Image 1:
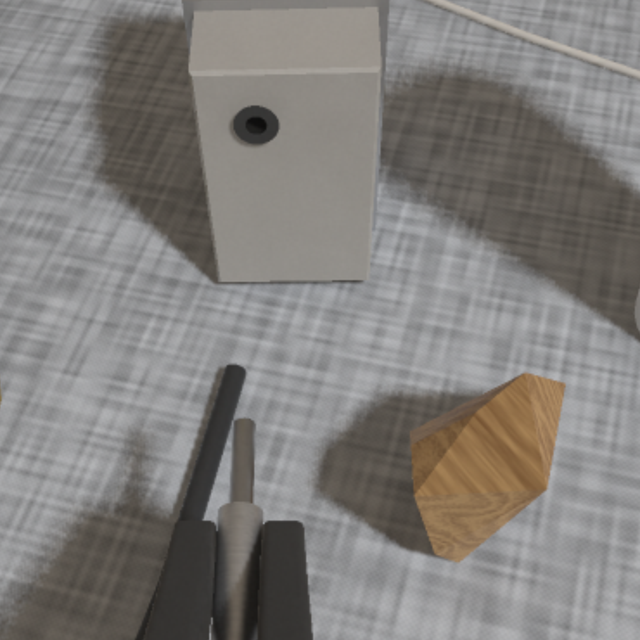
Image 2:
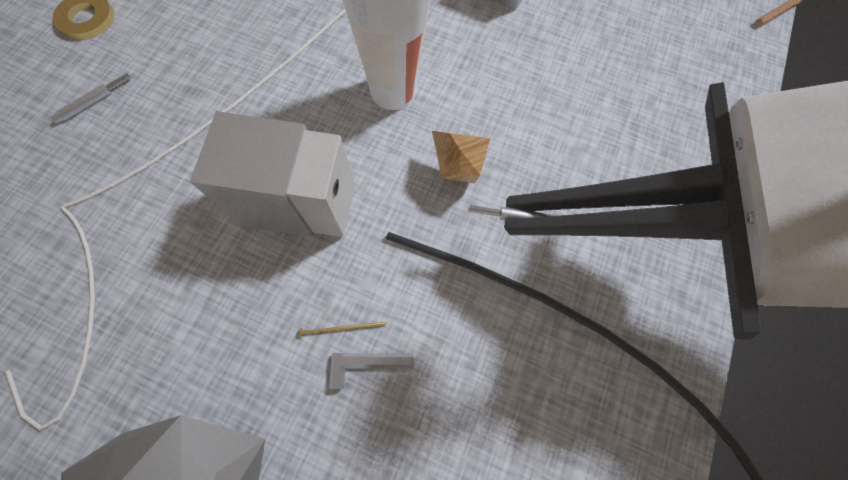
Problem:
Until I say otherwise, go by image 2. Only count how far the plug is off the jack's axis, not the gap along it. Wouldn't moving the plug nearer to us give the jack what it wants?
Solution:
Yes
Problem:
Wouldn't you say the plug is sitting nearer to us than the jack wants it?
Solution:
No
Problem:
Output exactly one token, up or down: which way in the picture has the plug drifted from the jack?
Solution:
down
